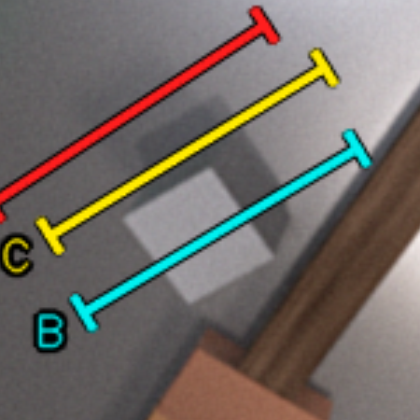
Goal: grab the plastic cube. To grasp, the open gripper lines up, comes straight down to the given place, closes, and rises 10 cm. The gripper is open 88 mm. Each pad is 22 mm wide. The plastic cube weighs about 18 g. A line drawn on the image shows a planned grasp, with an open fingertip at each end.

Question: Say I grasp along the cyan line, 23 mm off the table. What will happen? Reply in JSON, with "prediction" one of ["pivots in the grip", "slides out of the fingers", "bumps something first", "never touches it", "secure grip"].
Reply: {"prediction": "secure grip"}
